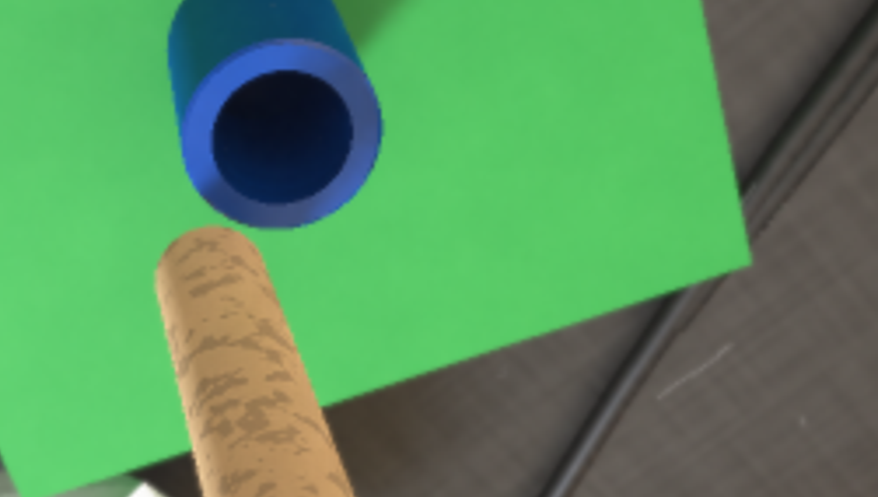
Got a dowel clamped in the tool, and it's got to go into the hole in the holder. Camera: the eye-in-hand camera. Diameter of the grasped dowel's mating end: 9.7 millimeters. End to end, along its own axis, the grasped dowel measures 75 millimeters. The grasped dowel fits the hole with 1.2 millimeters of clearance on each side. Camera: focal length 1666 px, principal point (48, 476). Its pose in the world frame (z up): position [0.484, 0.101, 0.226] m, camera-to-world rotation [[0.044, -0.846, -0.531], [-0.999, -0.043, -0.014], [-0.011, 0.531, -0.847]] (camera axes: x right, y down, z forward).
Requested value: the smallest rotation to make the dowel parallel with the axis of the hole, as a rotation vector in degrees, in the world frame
[-3, -2, 0]

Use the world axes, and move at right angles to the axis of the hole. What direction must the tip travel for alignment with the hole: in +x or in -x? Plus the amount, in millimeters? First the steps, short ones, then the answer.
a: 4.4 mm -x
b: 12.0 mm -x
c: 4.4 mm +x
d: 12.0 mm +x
Move right ≈ 8.8 mm, along [0.30, -0.95, 0.00]
Move away from the camera ≈ -9.8 mm, along [-0.95, -0.30, 0.00]
x: 8.8 × 0.3 + -9.8 × -0.95 = 12.0 mm
So: d

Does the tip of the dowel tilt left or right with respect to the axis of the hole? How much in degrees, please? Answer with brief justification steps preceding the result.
Tip at (208, 272)
30 mm back along its center line: (257, 432)
If it were straight, that would be at (237, 447)
The difference has a component of 23.2 px right
At about 13.68 px/mm, that's 23.2 / 13.68 = 1.7 mm
Its rear end leans asin(1.7 / 30) = 3° that way, so its tip points left
So: left, 3 deg

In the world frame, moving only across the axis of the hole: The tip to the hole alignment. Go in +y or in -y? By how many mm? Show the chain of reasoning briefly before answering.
Move right ≈ 8.8 mm, along [0.30, -0.95, 0.00]
Move away from the camera ≈ -9.8 mm, along [-0.95, -0.30, 0.00]
y: 8.8 × -0.95 + -9.8 × -0.3 = -5.4 mm
So: -y, 5.4 mm

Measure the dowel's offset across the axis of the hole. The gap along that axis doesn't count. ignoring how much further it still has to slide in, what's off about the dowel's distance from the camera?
it's too far

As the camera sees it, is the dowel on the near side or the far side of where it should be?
the far side

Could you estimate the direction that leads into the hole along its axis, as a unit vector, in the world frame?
[0.00, 0.00, -1.00]

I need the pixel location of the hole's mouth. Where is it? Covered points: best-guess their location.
(281, 138)

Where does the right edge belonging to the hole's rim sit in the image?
(351, 121)

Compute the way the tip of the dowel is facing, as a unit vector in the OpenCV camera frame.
[-0.04, -0.50, 0.87]

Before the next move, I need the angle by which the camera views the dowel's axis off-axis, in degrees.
24 deg

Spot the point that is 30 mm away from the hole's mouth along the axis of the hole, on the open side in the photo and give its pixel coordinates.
(327, 290)

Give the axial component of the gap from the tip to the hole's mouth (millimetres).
2.0 mm

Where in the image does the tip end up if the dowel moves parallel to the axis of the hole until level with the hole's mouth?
(206, 263)
